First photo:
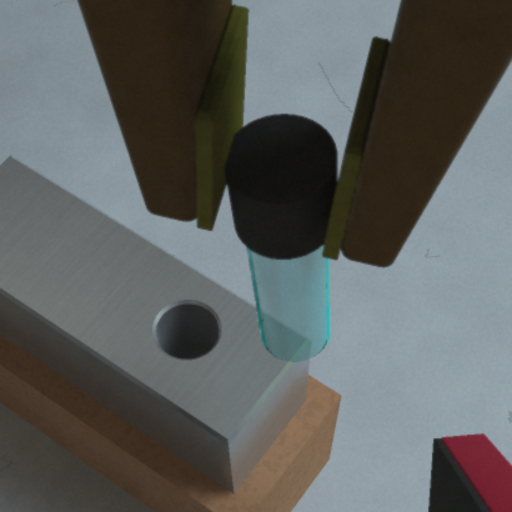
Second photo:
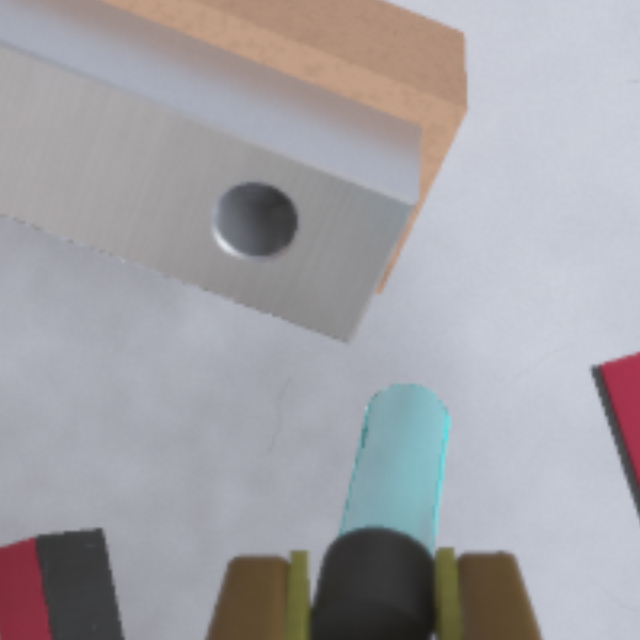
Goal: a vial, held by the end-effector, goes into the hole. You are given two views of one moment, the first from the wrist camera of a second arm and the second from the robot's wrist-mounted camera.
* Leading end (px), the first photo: (295, 334)
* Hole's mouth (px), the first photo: (187, 329)
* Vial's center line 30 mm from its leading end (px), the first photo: (284, 201)
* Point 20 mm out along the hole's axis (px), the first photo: (176, 268)
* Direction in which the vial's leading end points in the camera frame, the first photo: [0.08, 0.39, 0.92]
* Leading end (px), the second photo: (408, 414)
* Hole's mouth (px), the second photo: (255, 221)
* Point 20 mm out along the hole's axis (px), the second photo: (233, 295)
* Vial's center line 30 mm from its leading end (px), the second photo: (377, 593)
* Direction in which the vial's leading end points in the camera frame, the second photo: [0.12, -0.39, 0.91]
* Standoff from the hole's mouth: 28 mm
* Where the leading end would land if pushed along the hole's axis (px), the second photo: (413, 298)
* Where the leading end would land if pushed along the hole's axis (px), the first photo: (290, 411)

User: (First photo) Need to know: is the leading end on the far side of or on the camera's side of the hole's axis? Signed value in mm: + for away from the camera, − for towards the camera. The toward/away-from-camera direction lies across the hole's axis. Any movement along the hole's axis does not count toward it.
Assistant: -18

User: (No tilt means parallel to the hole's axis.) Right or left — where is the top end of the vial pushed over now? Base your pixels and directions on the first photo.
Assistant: It is pushed over to the left.

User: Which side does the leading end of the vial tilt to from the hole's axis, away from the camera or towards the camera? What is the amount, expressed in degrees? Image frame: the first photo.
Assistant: Towards, 1°

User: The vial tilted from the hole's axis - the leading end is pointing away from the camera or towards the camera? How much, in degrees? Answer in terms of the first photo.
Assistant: Towards, 1°
